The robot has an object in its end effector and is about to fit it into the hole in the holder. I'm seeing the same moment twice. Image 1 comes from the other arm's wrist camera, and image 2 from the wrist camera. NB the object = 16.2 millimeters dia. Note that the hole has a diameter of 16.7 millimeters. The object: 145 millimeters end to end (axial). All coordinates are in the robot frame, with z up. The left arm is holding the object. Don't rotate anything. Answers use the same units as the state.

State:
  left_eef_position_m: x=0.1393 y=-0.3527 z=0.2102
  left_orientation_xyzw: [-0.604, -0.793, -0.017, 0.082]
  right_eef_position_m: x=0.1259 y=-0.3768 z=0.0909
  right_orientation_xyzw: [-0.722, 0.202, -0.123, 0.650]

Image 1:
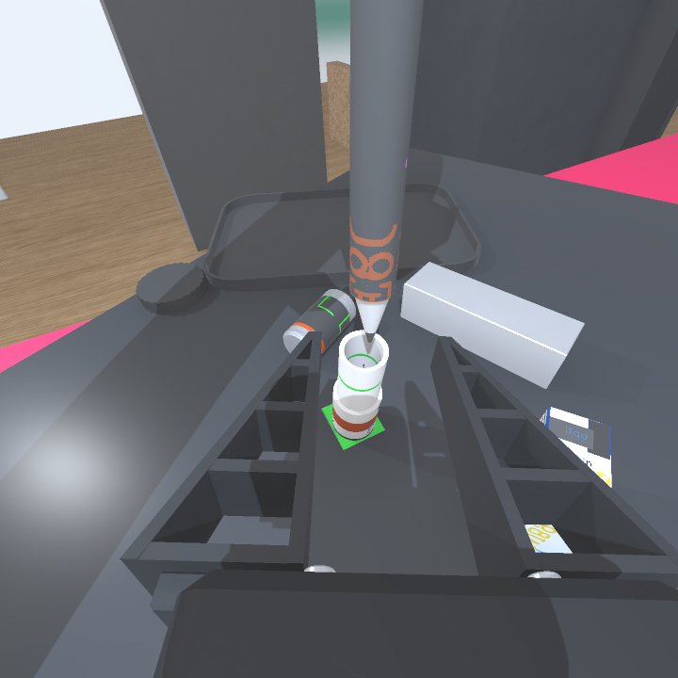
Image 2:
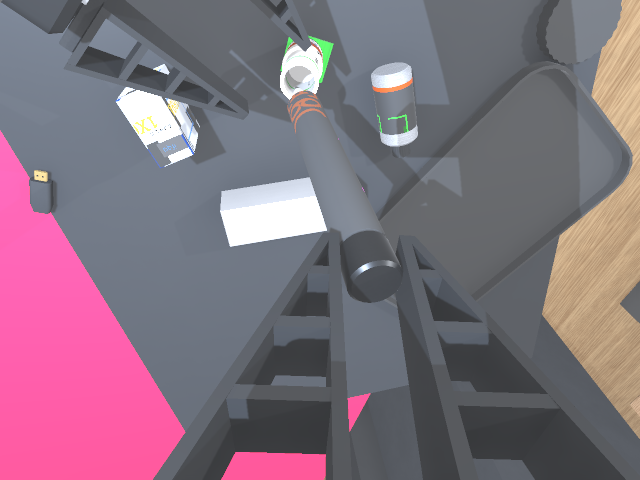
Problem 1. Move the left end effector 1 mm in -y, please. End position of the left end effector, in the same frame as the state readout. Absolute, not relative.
x=0.1393 y=-0.3537 z=0.2102
